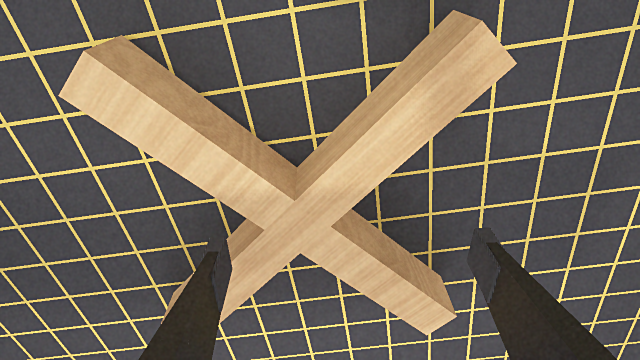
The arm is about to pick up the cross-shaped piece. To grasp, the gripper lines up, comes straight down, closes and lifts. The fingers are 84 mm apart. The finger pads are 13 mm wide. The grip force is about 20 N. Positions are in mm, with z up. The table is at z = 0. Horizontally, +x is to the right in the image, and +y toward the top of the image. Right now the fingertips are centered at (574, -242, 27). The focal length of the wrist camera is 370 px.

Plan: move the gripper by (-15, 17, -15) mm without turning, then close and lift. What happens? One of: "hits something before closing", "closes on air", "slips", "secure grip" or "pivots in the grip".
secure grip
